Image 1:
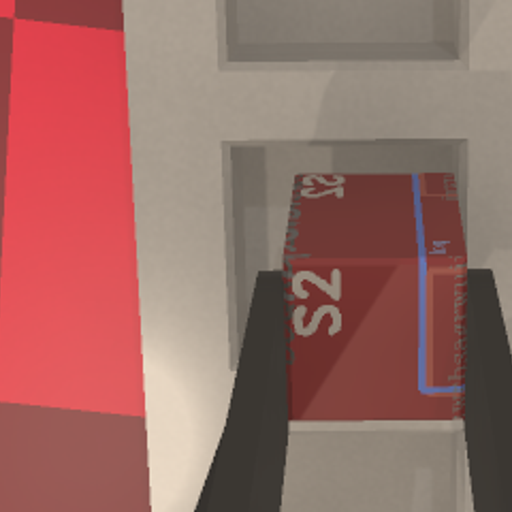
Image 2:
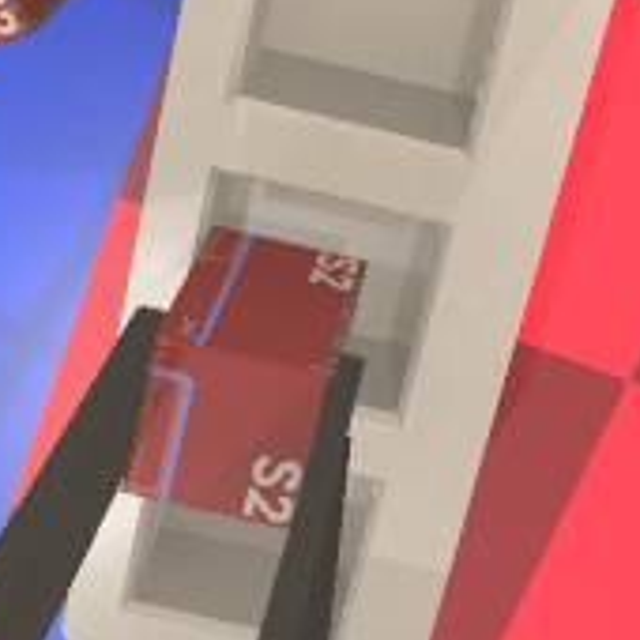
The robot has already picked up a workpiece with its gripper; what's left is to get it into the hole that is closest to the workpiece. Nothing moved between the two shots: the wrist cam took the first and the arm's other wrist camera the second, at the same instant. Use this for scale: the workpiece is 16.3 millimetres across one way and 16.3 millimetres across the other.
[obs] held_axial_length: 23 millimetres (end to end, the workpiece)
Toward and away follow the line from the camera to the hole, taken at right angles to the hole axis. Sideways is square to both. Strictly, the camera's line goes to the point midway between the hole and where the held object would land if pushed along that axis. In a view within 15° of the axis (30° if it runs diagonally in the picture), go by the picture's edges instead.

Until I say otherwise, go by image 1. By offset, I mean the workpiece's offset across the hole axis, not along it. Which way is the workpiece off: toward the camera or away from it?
Toward the camera, 1.7 mm.
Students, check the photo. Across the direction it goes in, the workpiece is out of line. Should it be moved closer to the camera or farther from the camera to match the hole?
Farther
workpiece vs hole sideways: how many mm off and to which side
3.0 mm, right
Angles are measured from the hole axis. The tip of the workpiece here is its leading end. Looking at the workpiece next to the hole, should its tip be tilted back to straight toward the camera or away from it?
Its tip should be tilted back away from the camera.
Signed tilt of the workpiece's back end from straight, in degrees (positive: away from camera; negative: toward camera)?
+5°
